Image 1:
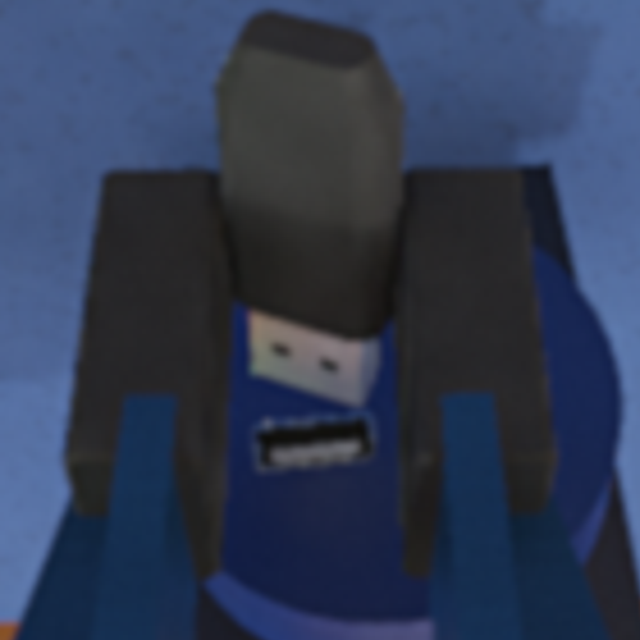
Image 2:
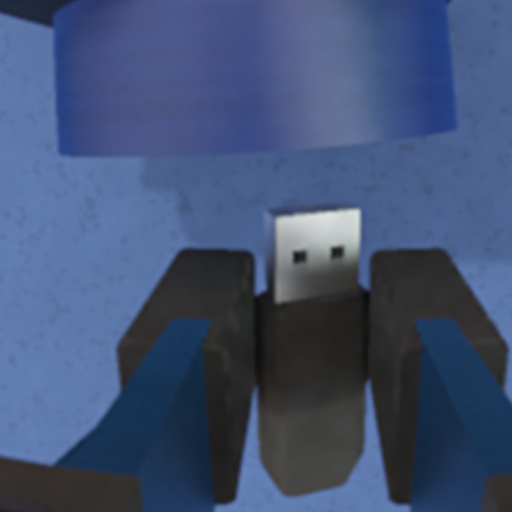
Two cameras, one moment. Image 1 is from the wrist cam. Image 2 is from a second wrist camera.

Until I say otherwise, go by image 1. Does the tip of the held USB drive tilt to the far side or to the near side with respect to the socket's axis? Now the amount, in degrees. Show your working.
Tip at (314, 373)
30 mm back along its center line: (310, 171)
If it were straight, that would be at (285, 200)
The difference has a component of 25.7 px to the far side
At about 9.2 px/mm, that's 25.7 / 9.2 = 2.8 mm
Its back end leans asin(2.8 / 30) = 5° that way, so its tip points to the near side
Answer: 5° to the near side
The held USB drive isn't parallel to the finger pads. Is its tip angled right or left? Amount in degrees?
0°
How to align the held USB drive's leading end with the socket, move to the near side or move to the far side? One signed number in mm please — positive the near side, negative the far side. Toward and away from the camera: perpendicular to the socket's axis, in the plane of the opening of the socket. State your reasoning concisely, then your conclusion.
Image 1: tip at (314, 373), socket at (313, 441)
Image 2: tip at (312, 208), socket at (314, 140)
Let g be the gap along the axis, d the offset away from image 1's camera, and s the offset to the right in image 1
s ≈ 1.4 mm
In image 1 it looks 6.9 mm out along the axis: 0.45 g + 0.89 d - 0.01 s = 6.9
In image 2 it looks 9.0 mm out along the axis: 1.0 g - 0.04 d - 0.01 s = 9.0
Solving: g = 9.1 mm, d = 3.1 mm
Answer: +3.1
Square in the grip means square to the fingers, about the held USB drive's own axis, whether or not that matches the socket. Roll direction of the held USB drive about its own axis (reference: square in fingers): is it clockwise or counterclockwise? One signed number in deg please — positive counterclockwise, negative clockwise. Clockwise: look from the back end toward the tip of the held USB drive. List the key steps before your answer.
Across its tip, its midline runs from (261, 356) to (368, 391)
Square in the fingers, that would run from (256, 374) to (372, 373)
So it's rolled about 22° clockwise
Answer: -22
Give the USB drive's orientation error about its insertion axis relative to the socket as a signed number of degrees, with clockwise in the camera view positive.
27°
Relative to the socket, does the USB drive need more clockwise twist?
No.
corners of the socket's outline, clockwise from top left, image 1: (256, 428), (368, 415), (372, 455), (258, 467)
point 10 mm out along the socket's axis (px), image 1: (305, 397)
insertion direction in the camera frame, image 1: [0.07, 0.55, 0.83]
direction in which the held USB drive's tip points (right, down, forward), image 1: [0.00, 0.64, 0.77]
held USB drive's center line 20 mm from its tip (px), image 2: (312, 344)
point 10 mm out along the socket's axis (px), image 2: (319, 218)
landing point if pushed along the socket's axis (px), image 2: (307, 139)
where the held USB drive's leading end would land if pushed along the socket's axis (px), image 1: (321, 414)
